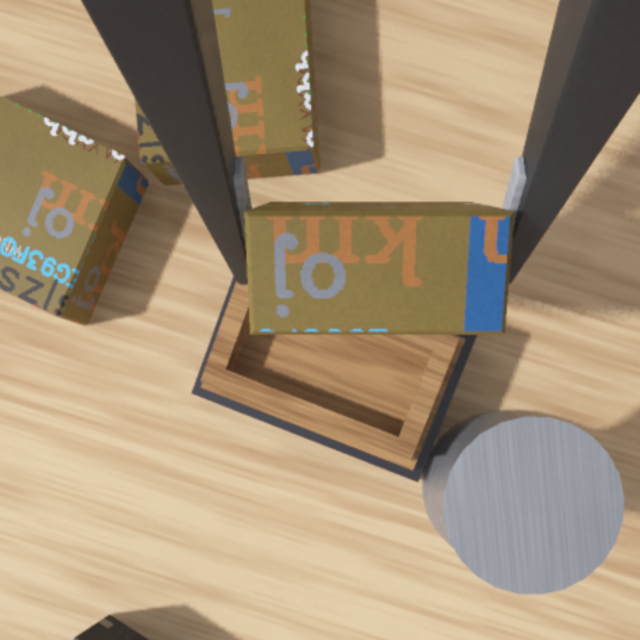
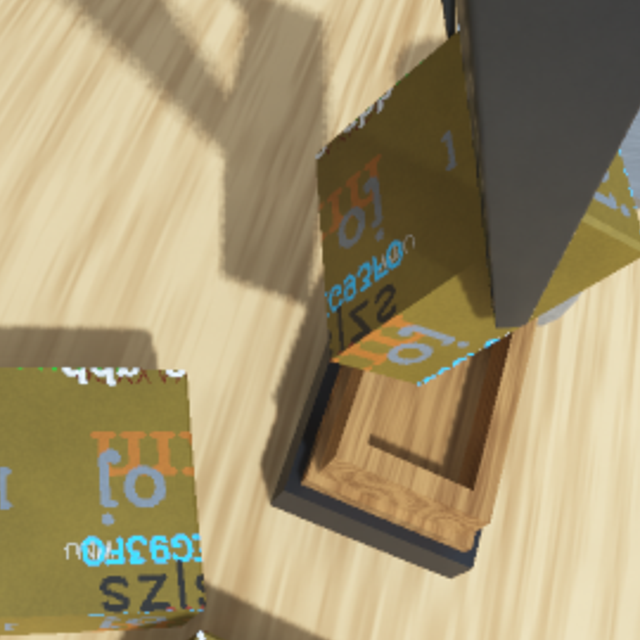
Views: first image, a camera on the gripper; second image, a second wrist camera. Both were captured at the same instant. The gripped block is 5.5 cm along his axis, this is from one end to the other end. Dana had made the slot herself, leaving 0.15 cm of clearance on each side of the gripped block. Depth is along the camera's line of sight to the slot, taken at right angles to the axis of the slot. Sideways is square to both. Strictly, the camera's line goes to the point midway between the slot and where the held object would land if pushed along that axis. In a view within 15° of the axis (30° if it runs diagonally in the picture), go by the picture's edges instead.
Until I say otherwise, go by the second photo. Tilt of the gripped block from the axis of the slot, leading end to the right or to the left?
left
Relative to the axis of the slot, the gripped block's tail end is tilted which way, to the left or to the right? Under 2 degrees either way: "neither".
right
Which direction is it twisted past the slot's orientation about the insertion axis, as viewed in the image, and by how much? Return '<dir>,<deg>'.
counterclockwise,21
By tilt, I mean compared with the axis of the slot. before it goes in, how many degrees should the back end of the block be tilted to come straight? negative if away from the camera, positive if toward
+14°
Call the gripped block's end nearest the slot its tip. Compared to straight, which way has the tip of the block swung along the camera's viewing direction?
Toward the camera
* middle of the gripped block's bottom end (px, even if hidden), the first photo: [370, 248]
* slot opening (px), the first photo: [328, 360]
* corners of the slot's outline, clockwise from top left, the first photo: [257, 282], [432, 350], [398, 437], [225, 369]
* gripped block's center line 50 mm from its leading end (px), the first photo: [377, 272]
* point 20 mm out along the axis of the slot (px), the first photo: [321, 353]
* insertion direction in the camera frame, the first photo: [0.06, -0.10, 0.99]
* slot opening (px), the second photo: [449, 366]
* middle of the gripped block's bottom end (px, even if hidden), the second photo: [363, 268]
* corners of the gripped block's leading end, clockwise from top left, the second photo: [316, 161], [391, 192], [413, 382], [330, 359]
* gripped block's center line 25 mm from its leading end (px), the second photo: [451, 202]
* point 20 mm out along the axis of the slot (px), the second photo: [495, 325]
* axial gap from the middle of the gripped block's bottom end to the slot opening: 1.6 cm
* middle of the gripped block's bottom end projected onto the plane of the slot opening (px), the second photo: [335, 305]
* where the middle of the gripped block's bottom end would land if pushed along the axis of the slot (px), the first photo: [371, 262]
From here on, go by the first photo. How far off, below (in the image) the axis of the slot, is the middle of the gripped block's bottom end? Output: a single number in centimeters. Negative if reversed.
-2.5
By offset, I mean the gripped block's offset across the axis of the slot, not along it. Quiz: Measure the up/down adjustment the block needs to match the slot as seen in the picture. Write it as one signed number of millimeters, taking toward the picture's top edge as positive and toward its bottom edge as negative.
-25 mm
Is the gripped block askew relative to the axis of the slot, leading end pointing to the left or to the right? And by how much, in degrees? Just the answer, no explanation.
left, 3 degrees
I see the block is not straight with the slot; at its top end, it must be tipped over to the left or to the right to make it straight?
It must be tipped to the left.
